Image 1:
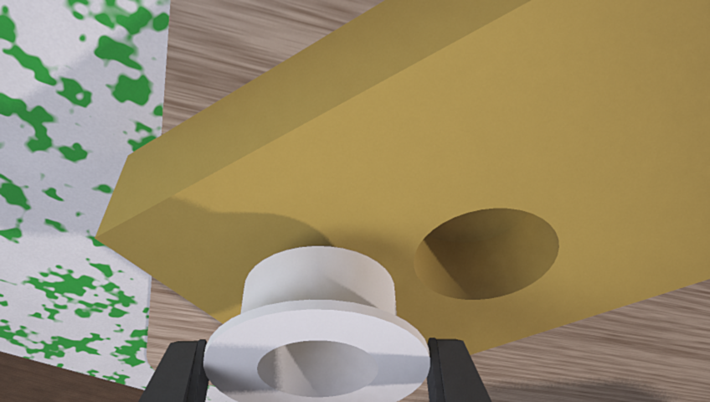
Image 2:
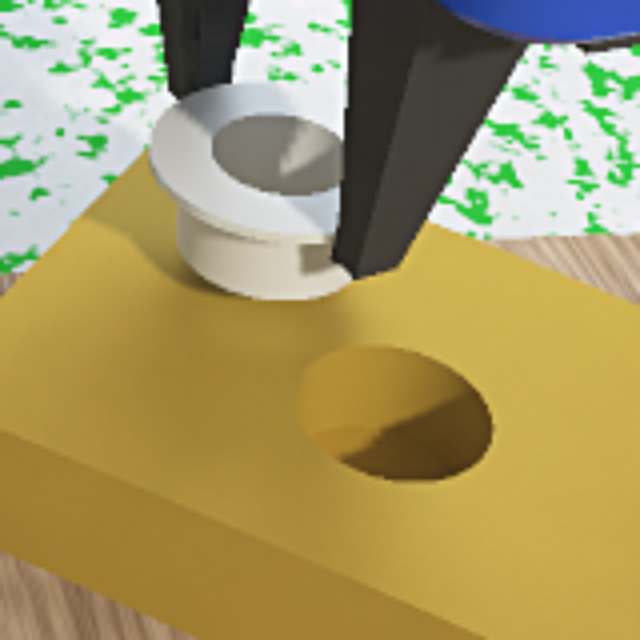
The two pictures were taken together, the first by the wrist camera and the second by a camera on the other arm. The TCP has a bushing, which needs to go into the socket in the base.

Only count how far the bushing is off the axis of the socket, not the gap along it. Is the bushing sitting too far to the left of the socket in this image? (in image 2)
Yes
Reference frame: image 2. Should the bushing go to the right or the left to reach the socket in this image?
The right
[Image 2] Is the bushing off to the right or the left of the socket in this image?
The left
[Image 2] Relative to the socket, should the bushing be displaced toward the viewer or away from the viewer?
Toward the viewer
